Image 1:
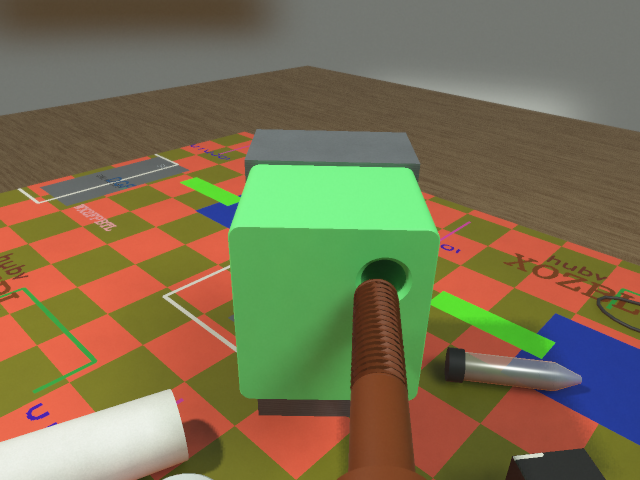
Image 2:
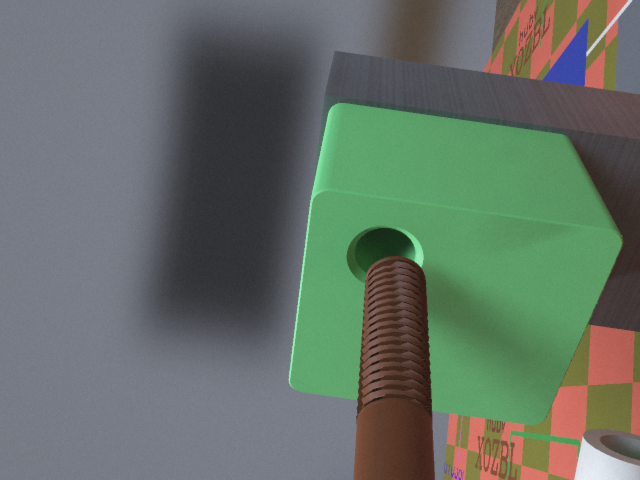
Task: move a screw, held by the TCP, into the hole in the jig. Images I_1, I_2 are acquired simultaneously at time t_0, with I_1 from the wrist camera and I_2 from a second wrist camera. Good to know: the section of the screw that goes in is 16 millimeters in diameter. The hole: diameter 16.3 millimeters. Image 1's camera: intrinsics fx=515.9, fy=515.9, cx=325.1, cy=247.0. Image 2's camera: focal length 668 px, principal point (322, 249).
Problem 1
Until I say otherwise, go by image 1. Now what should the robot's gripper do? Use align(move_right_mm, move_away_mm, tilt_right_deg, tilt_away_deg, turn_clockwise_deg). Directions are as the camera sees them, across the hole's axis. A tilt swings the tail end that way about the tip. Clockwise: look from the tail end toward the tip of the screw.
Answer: align(3.6, -2.7, 4, 1, 0)
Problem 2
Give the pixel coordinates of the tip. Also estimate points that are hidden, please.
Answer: (375, 296)
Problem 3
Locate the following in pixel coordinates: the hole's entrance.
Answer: (383, 282)
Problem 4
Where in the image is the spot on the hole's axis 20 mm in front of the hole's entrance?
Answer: (390, 315)
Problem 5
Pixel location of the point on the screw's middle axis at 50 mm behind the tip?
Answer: (379, 402)
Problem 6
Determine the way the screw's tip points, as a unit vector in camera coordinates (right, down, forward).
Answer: [0.07, -0.49, 0.87]
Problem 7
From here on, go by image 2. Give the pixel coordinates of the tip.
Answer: (395, 278)
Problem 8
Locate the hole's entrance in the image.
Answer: (384, 257)
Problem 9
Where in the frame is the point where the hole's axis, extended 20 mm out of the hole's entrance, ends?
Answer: (384, 304)
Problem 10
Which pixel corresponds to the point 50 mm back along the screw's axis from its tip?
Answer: (394, 435)
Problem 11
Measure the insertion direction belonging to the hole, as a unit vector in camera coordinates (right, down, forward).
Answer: [0.08, -0.55, 0.83]
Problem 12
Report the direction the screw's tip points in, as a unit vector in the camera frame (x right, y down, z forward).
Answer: [0.09, -0.61, 0.79]
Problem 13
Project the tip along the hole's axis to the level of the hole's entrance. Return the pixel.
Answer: (395, 268)
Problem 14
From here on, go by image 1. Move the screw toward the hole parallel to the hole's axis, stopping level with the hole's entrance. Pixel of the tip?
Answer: (374, 289)
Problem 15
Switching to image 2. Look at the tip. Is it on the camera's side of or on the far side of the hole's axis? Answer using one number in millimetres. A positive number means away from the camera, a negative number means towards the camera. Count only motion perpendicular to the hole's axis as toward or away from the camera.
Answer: 3.5
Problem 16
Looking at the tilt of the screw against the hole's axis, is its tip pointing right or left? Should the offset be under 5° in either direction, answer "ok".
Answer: ok
